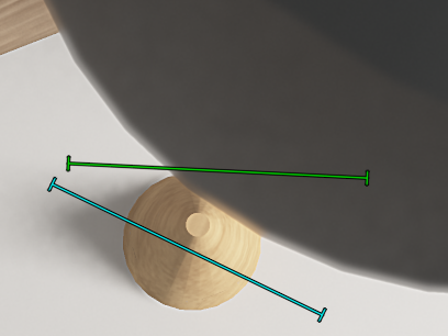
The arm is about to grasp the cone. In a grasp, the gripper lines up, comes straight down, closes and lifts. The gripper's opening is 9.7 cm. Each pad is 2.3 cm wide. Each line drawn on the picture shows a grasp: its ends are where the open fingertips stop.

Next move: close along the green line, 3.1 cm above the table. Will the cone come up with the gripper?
No.
